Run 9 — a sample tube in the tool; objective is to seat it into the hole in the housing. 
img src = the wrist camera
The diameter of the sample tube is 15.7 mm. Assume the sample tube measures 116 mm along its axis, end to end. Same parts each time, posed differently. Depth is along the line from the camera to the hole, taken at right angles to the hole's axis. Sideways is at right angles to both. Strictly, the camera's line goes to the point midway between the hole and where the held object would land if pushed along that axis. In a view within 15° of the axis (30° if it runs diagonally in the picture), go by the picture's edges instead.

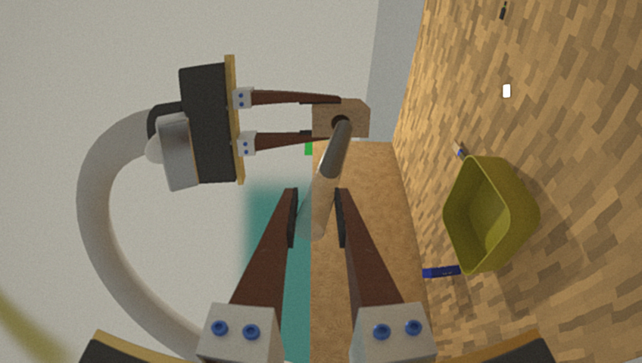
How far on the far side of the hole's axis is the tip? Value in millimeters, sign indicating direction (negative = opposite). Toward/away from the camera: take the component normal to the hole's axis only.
1
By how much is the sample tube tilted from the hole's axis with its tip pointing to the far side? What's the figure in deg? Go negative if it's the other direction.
-4
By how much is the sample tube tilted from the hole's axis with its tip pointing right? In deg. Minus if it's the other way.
17
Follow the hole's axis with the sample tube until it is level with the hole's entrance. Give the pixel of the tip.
(343, 124)

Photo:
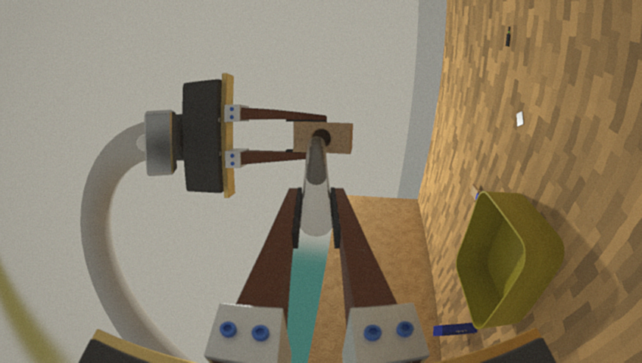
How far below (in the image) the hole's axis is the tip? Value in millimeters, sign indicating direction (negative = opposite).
5
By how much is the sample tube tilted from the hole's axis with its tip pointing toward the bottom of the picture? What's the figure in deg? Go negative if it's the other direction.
-14
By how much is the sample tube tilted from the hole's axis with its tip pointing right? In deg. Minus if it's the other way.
-9
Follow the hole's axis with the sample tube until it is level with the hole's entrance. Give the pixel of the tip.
(316, 144)

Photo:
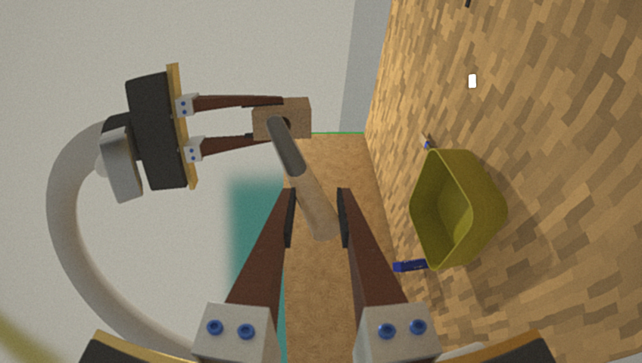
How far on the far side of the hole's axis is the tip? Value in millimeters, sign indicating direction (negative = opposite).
-6
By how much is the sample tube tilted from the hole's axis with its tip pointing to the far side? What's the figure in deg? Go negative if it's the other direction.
-8
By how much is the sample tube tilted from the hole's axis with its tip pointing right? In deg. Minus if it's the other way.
-19
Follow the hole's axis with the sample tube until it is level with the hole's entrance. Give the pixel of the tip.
(274, 118)

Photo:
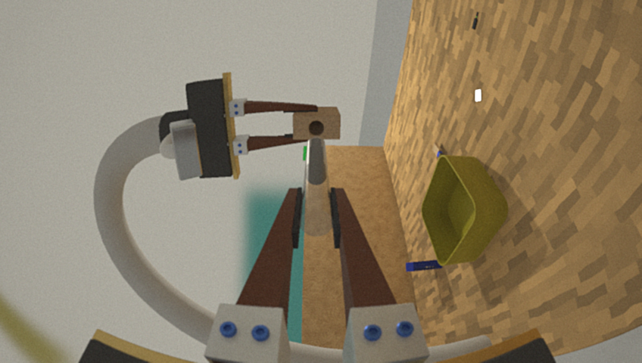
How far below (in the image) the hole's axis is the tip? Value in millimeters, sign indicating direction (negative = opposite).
0
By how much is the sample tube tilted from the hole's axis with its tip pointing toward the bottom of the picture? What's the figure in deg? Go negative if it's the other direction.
0
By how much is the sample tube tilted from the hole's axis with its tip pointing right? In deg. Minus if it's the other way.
0
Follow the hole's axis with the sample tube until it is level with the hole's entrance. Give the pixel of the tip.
(316, 128)

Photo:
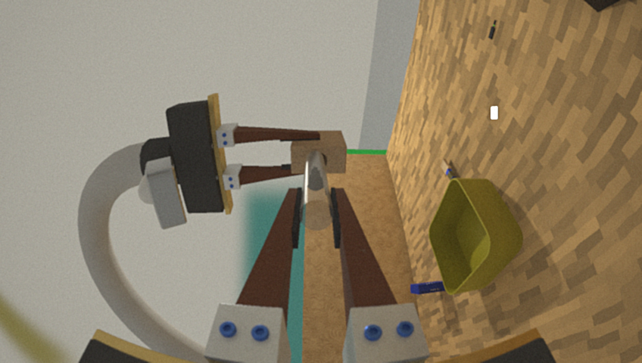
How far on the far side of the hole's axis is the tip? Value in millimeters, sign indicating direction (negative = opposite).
-6
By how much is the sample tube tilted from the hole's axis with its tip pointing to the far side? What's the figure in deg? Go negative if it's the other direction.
9
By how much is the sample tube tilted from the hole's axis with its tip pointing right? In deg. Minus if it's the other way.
-1
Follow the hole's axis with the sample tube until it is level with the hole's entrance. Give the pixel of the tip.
(314, 155)

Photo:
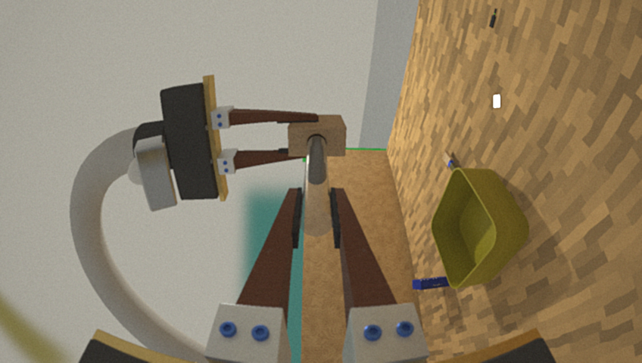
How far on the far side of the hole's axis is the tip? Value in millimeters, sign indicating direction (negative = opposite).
-1
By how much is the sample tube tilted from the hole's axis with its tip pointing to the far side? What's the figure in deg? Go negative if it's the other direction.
0
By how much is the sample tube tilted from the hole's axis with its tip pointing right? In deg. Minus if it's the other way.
0
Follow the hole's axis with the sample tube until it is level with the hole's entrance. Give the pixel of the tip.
(316, 142)

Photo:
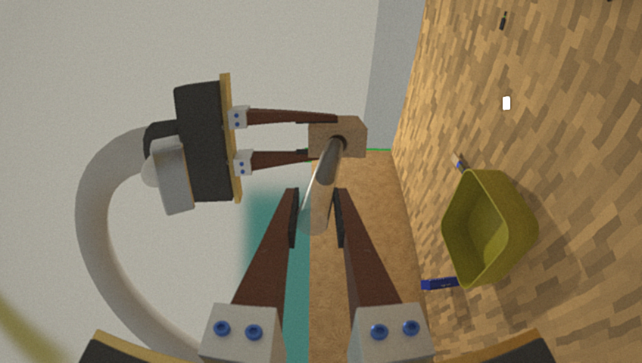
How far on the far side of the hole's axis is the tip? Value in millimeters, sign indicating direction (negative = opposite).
1
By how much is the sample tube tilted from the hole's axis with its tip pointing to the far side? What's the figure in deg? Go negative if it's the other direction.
3
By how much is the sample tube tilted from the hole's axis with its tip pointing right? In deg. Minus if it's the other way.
9
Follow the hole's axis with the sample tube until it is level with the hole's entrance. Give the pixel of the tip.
(334, 145)

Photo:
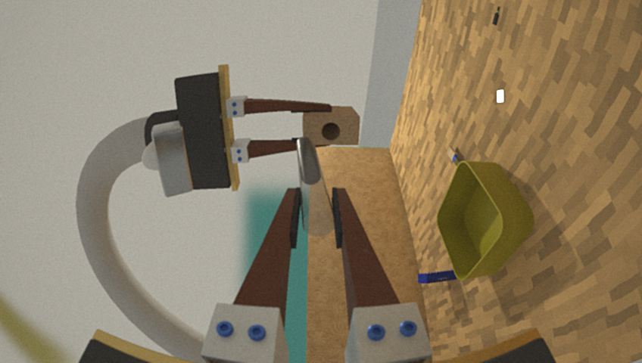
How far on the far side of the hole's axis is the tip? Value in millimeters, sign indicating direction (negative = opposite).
7
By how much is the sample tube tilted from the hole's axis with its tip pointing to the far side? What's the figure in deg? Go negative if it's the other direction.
-1
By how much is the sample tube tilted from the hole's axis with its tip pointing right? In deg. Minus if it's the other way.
-5
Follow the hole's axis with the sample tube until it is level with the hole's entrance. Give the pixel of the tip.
(305, 139)
